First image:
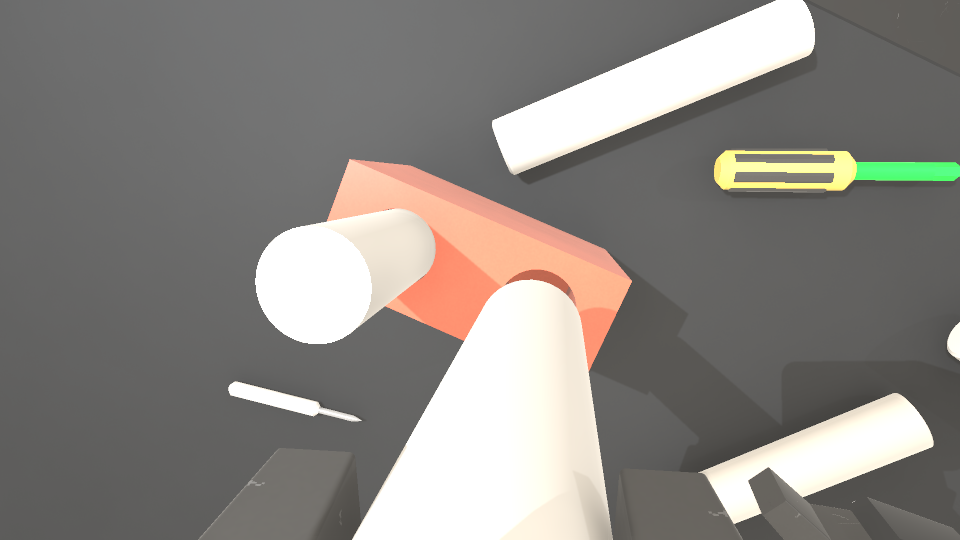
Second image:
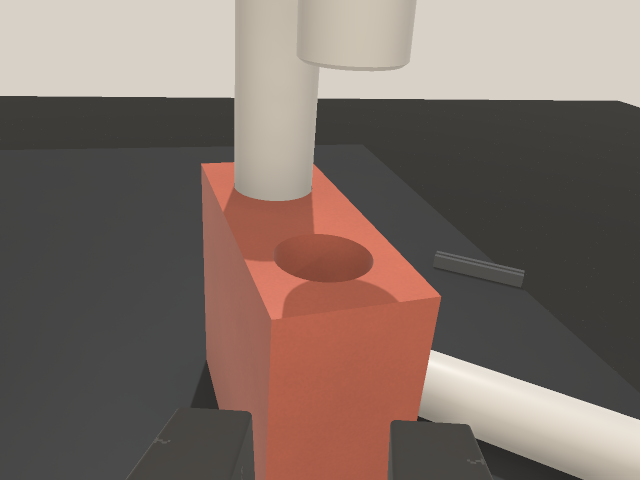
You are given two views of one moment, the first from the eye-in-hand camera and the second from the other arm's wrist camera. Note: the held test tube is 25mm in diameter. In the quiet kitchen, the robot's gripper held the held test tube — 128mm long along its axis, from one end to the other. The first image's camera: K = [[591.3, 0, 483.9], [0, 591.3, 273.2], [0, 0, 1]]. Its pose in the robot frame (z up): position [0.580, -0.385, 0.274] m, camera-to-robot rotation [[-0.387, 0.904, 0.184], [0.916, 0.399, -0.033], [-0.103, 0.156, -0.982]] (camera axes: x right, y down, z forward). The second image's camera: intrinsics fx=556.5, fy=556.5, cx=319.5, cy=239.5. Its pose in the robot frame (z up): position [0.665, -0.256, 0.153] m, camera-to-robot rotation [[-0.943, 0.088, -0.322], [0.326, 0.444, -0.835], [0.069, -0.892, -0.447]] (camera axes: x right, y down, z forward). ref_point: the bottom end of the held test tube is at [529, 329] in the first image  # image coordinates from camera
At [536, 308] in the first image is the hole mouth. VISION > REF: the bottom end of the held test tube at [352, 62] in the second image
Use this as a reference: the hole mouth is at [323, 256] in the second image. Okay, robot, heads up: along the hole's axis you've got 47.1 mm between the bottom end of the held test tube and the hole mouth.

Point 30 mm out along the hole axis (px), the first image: [534, 332]
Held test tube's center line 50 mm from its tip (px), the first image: [514, 410]
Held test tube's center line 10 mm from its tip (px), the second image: [355, 14]
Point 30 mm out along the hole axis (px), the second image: [332, 141]
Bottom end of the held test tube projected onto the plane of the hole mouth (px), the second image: [335, 249]
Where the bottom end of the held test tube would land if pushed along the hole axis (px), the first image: [533, 293]
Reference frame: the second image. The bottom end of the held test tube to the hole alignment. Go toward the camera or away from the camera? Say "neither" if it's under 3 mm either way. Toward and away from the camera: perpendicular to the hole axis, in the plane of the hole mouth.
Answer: Toward
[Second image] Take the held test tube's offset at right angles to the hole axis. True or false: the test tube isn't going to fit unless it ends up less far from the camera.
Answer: True
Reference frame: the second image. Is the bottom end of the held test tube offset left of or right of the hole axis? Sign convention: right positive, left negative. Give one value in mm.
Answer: 2.9
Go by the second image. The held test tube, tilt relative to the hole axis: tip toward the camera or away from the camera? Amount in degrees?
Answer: 0°
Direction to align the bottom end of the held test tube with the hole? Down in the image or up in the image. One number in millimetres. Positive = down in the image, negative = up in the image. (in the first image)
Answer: 5.1
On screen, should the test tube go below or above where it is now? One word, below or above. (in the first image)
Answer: below
